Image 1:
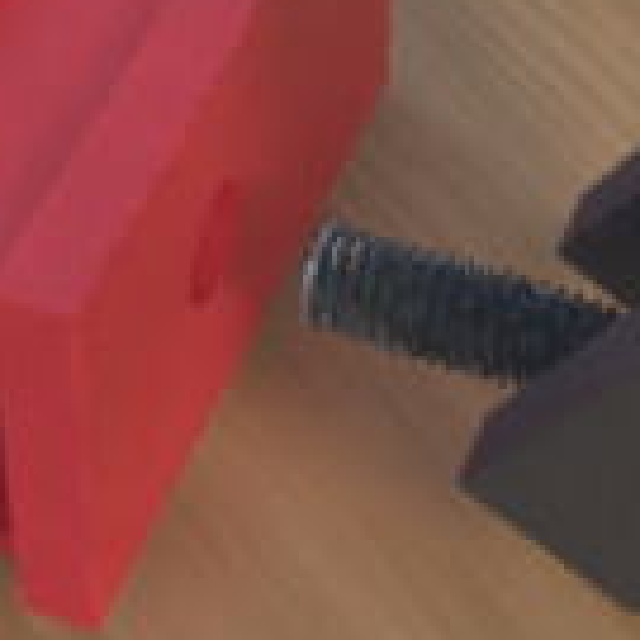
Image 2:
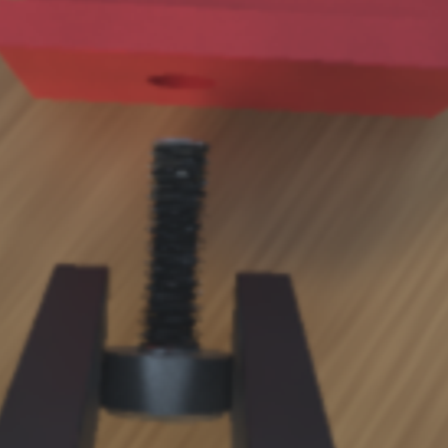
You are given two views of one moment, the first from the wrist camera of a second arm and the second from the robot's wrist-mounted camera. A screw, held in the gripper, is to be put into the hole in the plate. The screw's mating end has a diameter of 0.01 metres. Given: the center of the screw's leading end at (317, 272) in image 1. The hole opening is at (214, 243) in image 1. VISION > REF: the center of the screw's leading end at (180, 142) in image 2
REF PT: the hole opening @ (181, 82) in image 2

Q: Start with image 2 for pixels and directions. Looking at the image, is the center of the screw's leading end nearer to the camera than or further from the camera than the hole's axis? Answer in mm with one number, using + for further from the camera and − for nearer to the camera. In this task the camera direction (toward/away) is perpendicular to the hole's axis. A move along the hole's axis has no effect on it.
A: +0.3

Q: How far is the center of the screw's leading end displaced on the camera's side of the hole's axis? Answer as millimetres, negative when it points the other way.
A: -0.3
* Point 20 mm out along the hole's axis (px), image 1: (434, 306)
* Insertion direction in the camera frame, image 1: [-0.95, -0.28, 0.17]
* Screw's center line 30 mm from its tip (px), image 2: (168, 354)
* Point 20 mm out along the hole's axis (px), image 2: (174, 213)
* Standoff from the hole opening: 9.4 mm
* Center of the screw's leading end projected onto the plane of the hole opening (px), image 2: (183, 82)
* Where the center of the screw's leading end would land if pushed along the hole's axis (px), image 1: (216, 243)

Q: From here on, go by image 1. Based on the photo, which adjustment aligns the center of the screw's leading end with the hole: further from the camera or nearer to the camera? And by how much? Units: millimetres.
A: Nearer, 0.5 mm
